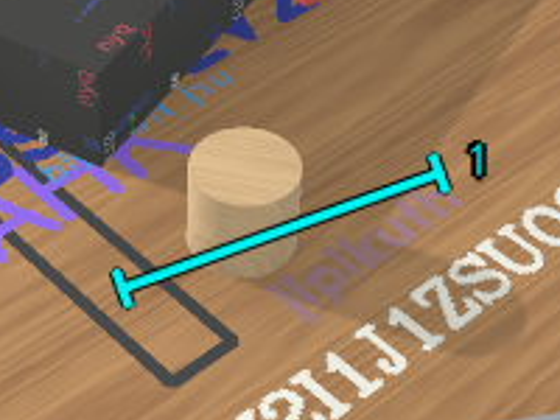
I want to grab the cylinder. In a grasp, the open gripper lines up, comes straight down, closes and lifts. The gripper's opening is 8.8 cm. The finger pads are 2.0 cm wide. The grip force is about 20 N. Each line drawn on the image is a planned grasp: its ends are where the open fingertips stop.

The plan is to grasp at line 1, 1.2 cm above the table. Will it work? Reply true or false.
true
